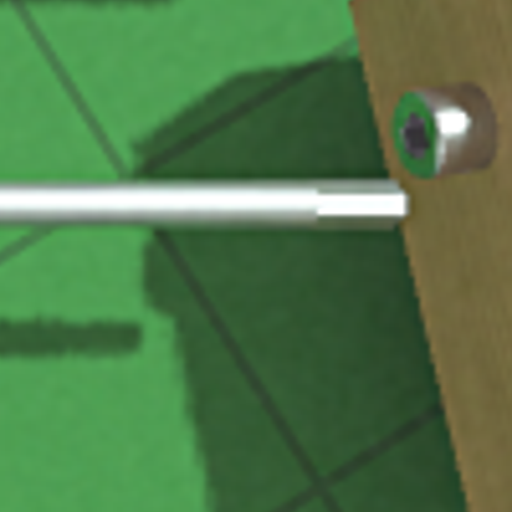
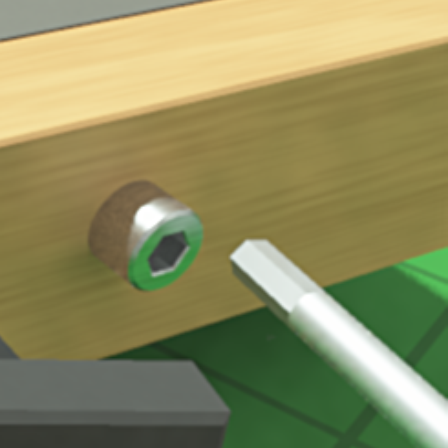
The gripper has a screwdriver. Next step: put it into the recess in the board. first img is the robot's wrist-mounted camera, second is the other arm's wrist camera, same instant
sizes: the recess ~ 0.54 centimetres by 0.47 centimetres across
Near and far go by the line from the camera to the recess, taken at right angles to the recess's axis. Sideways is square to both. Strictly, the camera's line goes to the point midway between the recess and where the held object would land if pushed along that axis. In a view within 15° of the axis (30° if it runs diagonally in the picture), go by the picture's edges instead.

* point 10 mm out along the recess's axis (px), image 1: [329, 150]
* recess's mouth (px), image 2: [168, 253]
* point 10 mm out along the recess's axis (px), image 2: [239, 306]
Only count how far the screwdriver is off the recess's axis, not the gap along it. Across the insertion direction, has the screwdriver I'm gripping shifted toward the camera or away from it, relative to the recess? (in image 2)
It has shifted away from the camera.
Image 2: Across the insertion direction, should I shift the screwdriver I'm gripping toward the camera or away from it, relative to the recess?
I should shift it toward the camera.
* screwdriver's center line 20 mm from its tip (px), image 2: [379, 375]
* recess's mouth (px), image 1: [414, 136]
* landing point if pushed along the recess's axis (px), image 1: [431, 198]
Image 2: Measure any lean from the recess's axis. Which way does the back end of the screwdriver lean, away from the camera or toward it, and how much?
Toward the camera, 7 degrees.
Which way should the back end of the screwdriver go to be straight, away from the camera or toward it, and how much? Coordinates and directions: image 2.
Away from the camera, 7 degrees.
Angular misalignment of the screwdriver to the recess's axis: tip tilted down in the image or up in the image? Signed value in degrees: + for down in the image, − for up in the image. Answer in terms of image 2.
-6
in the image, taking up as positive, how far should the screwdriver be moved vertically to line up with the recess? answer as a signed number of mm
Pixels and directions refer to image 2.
-4.6 mm
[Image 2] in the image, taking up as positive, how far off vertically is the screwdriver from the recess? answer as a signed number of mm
+4.6 mm
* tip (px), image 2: [247, 255]
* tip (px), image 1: [397, 204]
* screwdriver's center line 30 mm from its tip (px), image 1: [128, 204]
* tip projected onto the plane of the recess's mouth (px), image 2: [220, 236]
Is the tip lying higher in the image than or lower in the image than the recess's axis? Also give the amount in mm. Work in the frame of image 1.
lower, 7.0 mm
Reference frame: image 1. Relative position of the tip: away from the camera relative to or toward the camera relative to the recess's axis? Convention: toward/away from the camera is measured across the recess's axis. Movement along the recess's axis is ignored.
toward
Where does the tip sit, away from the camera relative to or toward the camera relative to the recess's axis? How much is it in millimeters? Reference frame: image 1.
toward, 0.9 mm
